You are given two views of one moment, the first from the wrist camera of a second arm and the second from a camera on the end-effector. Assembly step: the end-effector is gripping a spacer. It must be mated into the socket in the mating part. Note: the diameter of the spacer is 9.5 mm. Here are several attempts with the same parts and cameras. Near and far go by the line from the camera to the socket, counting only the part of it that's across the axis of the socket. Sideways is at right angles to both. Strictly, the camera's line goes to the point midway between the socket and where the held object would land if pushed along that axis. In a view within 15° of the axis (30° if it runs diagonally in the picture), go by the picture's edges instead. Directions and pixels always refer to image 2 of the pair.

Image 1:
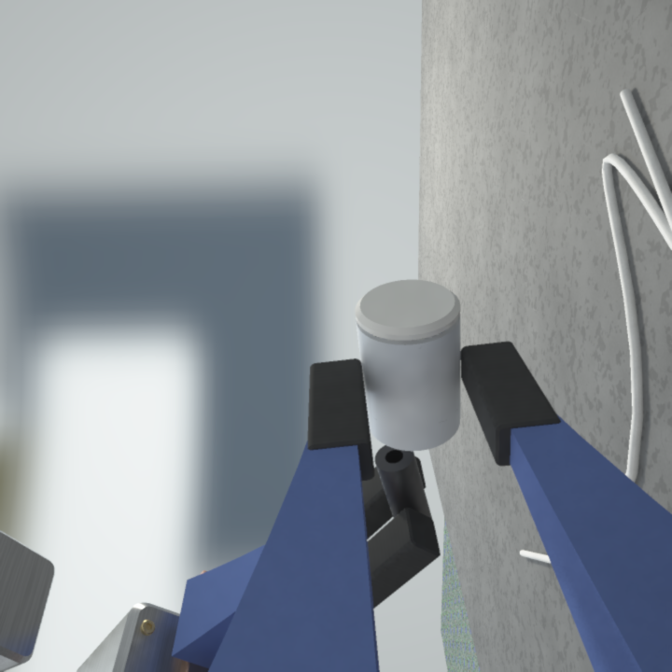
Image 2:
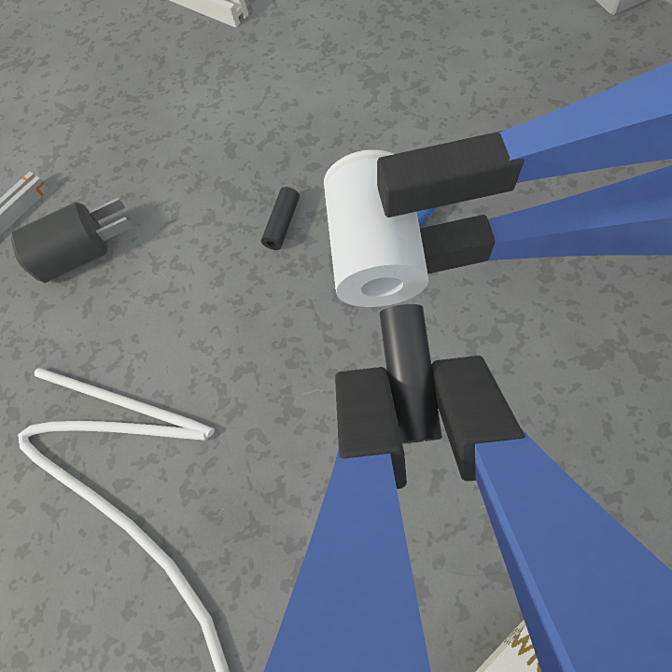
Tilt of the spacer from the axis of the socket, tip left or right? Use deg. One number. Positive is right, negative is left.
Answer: 1
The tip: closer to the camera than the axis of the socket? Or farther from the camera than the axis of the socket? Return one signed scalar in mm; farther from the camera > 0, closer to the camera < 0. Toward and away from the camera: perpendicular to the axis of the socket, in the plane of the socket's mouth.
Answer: -5.1
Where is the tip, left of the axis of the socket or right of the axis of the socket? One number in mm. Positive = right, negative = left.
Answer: 3.4
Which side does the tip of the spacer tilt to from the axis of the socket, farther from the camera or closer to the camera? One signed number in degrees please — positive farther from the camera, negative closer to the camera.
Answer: -9
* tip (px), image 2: [401, 310]
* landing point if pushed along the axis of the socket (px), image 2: [395, 275]

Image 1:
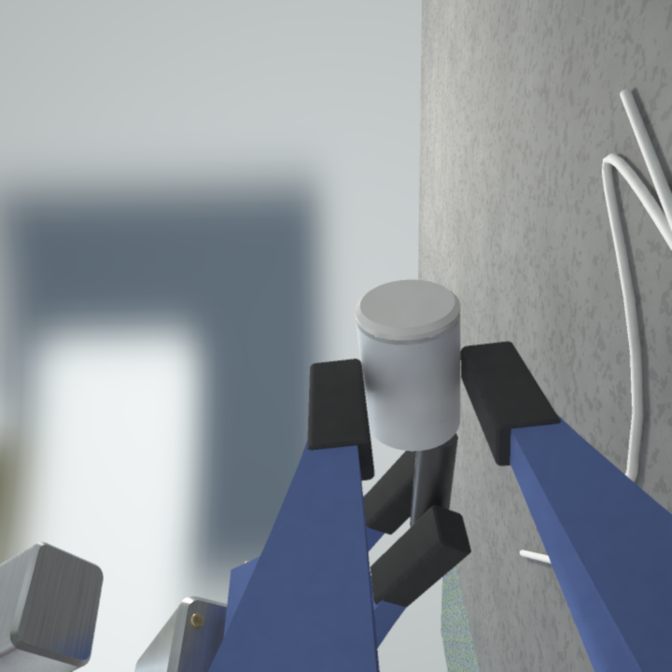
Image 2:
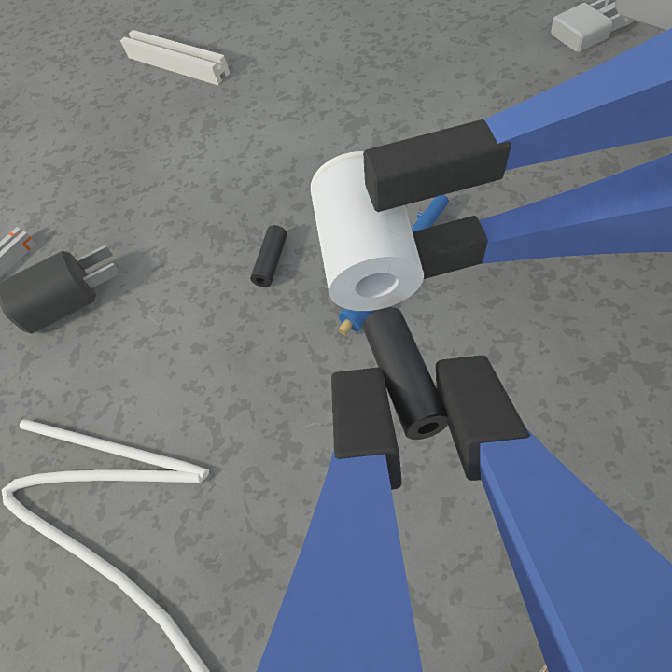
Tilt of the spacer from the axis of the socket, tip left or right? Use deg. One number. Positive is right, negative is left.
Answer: -8
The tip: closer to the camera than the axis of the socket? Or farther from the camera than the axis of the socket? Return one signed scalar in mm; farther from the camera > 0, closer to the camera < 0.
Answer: 5.5
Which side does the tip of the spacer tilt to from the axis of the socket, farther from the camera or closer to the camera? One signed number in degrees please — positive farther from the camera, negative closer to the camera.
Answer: 7
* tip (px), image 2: [382, 321]
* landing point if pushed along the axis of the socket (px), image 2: [377, 298]

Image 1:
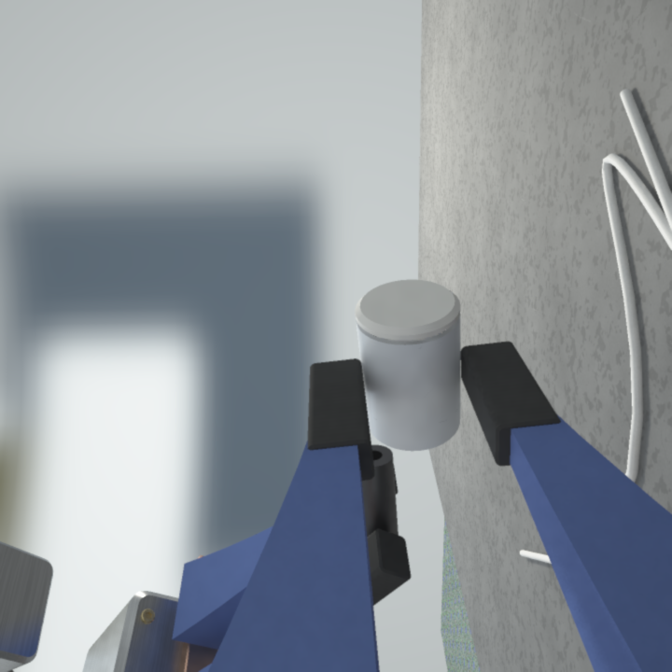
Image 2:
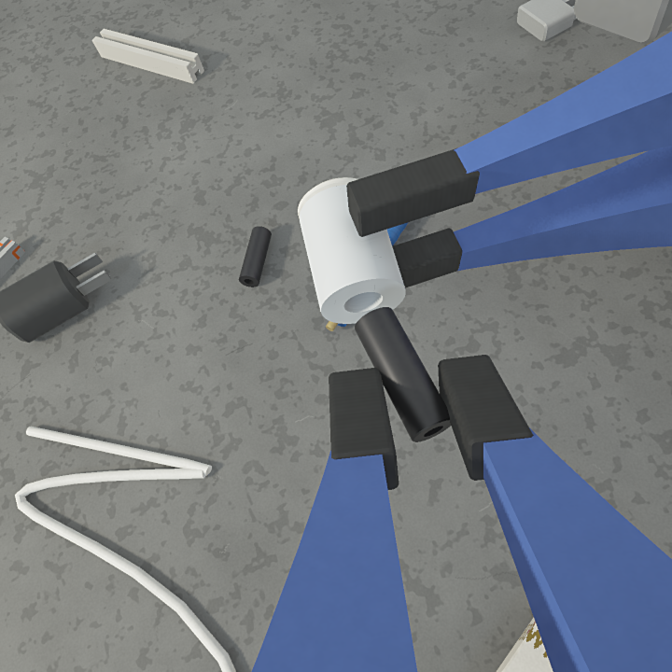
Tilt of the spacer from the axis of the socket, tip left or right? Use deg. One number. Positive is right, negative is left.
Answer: -12
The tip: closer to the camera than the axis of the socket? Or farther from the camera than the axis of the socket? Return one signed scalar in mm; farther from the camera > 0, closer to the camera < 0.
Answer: -10.1
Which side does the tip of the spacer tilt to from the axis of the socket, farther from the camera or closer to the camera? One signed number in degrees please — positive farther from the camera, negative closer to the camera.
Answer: 0
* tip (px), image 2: [373, 320]
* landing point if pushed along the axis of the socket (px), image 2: [363, 281]

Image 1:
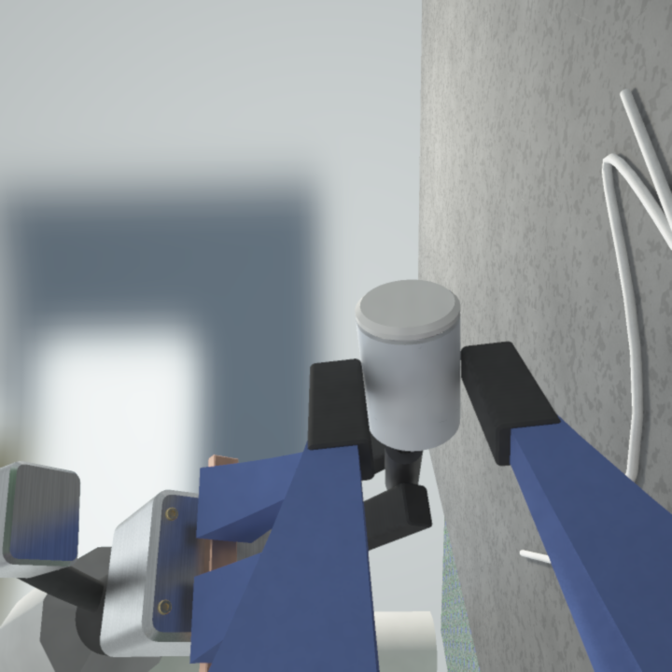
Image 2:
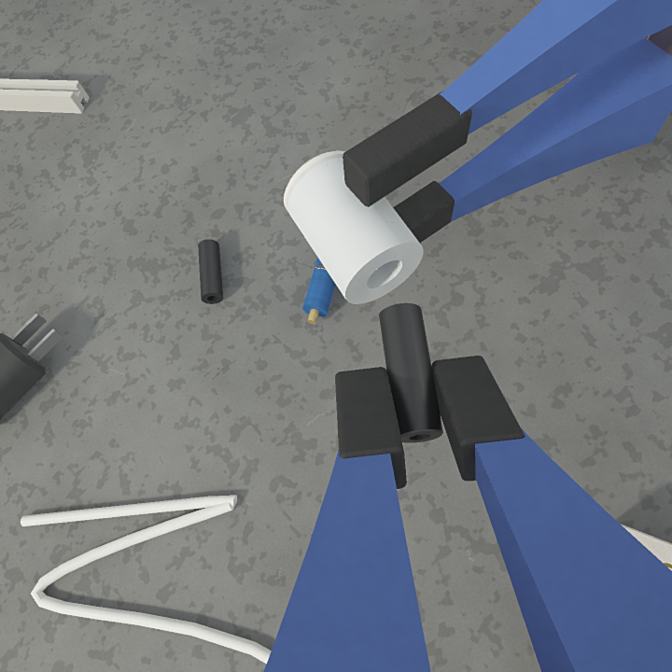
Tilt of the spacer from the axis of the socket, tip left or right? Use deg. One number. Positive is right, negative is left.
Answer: 23
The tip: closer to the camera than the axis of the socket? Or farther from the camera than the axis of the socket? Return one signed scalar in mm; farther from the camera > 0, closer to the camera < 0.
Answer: -3.0
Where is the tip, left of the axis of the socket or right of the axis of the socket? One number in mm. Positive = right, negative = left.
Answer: -2.1
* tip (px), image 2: [400, 313]
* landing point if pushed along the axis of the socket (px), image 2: [373, 275]

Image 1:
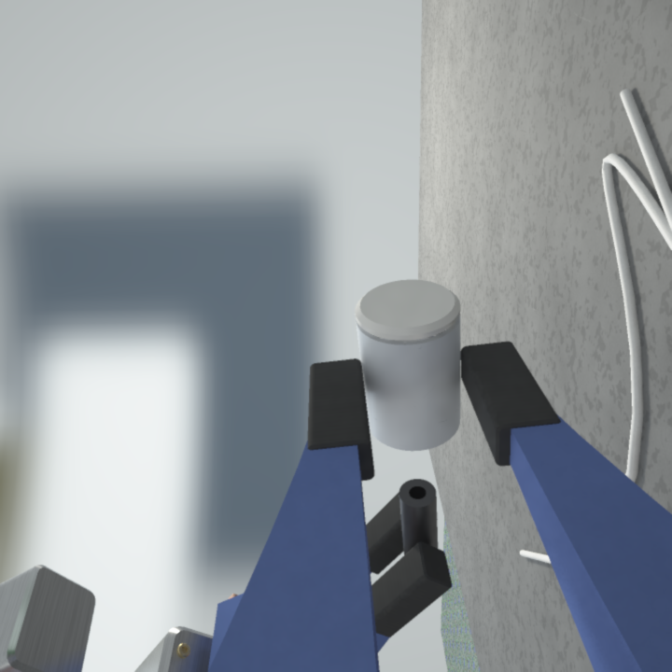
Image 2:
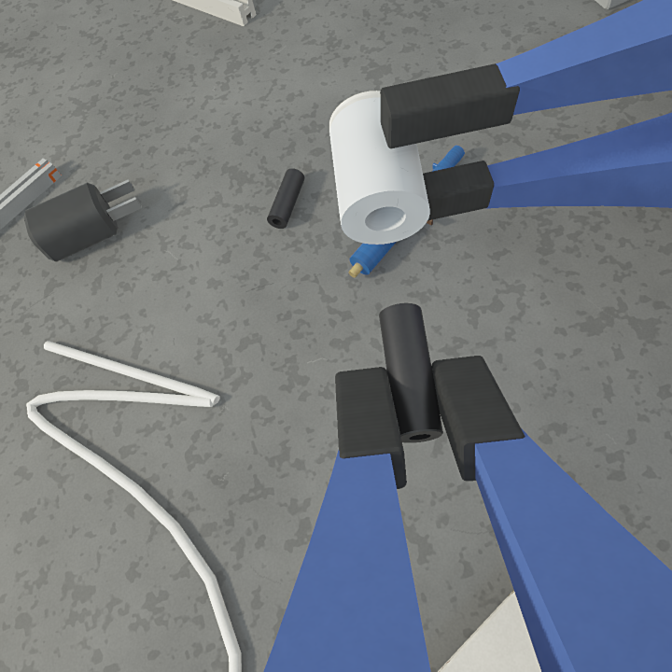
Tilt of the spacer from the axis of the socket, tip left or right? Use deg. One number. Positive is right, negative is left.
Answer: 0
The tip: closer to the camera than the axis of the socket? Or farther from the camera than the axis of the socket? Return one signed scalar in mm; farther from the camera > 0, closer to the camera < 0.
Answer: 0.0
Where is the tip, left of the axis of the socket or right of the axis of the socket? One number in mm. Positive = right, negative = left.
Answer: 0.0
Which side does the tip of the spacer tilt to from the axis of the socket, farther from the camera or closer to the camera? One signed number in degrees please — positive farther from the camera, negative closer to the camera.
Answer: 0
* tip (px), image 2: [400, 313]
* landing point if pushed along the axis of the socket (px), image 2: [385, 219]

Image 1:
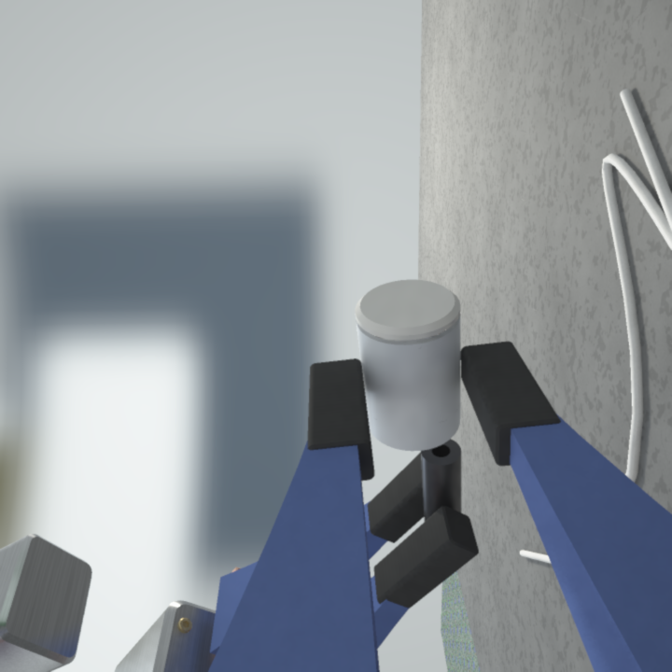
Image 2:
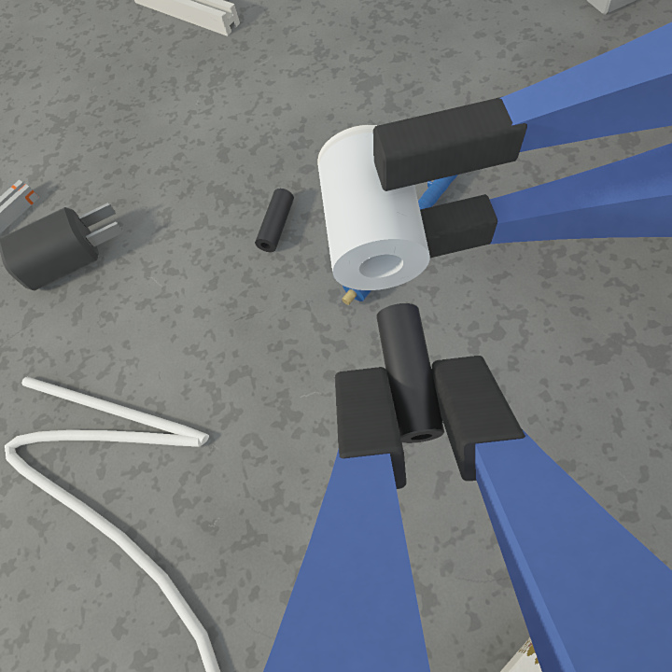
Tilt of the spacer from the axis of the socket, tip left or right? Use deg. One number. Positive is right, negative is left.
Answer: -1
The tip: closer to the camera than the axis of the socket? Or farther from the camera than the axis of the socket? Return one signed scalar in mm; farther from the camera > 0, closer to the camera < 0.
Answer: 6.0
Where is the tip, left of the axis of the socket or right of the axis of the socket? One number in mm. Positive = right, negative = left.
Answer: 1.7
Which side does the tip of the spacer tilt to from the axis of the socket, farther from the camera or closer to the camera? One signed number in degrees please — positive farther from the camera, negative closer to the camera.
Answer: 0
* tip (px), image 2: [397, 313]
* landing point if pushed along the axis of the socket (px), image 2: [391, 278]
